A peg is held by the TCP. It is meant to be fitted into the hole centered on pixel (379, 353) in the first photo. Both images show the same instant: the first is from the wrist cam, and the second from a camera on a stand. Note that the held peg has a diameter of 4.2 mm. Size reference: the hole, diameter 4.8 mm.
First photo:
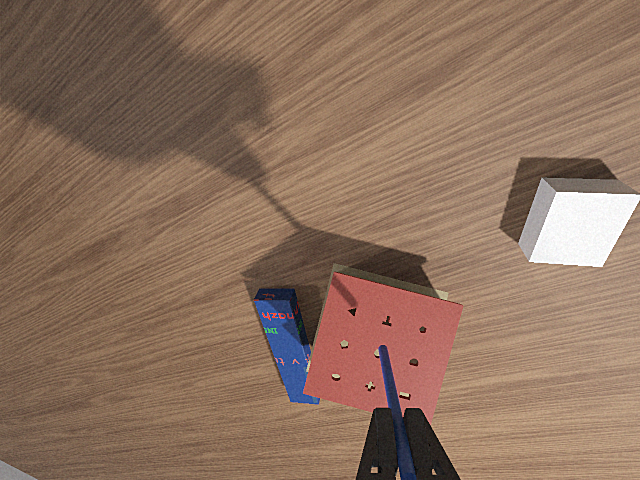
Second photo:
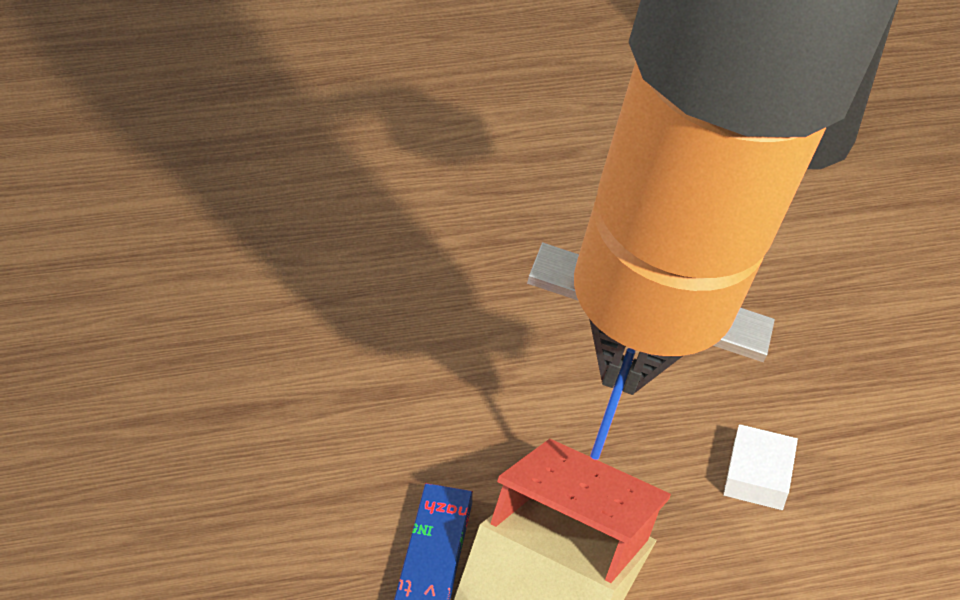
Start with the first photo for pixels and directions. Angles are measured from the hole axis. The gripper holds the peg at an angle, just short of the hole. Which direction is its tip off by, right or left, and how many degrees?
Right, 4 degrees

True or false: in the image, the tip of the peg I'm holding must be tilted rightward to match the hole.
False

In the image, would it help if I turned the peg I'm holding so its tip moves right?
No

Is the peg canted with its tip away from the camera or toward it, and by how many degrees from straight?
Tip toward the camera, 11°

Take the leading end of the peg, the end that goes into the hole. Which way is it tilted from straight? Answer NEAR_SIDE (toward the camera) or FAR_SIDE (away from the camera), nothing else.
NEAR_SIDE

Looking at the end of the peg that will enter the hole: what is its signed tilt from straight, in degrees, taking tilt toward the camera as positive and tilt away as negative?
11°

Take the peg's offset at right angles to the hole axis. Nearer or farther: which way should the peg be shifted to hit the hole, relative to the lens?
Farther

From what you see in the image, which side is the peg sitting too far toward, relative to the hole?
The right

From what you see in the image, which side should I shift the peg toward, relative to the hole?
The left

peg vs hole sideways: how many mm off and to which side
2 mm, right
